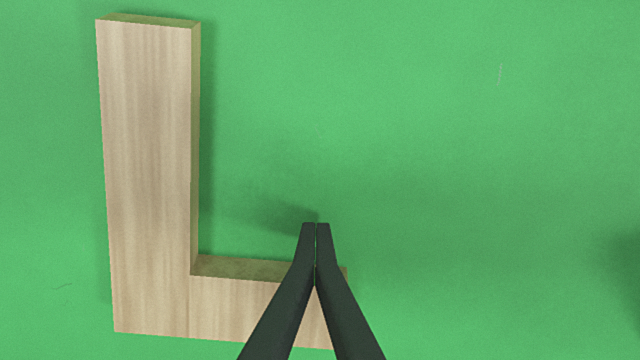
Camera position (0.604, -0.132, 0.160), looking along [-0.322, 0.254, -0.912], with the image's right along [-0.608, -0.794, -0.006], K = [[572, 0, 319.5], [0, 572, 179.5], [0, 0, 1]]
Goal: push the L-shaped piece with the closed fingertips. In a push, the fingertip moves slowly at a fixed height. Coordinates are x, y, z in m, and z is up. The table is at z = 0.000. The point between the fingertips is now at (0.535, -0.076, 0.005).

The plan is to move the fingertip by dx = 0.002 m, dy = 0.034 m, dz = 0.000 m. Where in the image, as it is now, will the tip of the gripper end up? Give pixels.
(229, 285)

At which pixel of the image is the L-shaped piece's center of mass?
(194, 229)

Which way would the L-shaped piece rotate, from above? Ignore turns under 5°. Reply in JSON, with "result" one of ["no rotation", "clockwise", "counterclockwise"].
{"result": "clockwise"}
